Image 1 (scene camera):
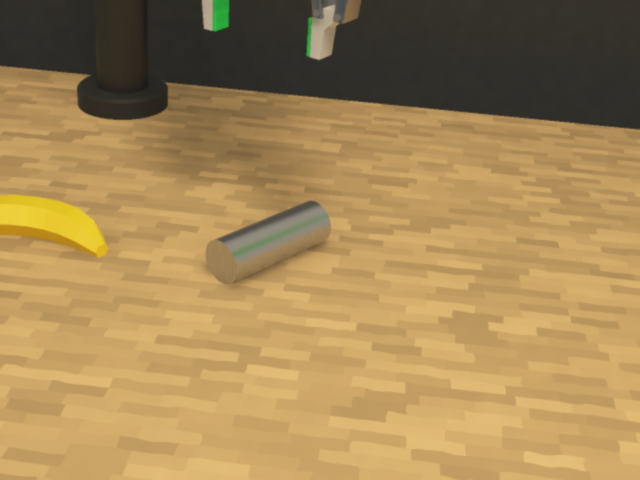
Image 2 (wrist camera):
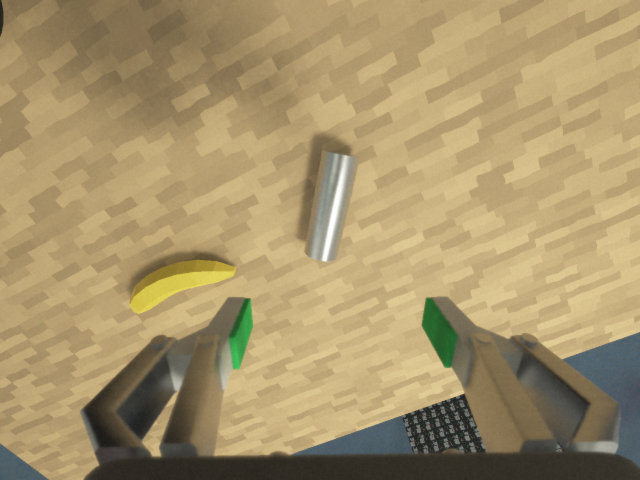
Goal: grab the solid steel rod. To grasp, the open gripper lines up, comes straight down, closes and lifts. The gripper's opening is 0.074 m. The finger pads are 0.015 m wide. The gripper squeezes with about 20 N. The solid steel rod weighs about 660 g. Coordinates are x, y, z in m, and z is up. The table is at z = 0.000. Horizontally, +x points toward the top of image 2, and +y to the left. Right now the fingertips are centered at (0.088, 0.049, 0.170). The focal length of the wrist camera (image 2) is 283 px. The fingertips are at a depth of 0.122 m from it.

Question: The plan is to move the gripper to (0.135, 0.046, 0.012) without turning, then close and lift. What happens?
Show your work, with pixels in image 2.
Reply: Open fingertips: (288, 163) and (370, 163)
Their height above the table: 0.012 m
Way in: clear.
The fingers overlap it by 0.022 m from their tips.
Width at the pads: 0.034 m
Once gripped, the pads press on it about 5° from head-on.
Weight: about 660 g
Center of mass: (330, 206), 0.040 m horizontally from the middle of where it's gripped
That's more twist than the pads can resist.
Answer: It swings in the fingers, since they grip too far from its center of mass.

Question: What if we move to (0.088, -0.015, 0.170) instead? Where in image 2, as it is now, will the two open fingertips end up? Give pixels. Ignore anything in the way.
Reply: (401, 310) and (569, 309)

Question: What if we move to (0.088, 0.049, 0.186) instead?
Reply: (243, 337) and (438, 336)
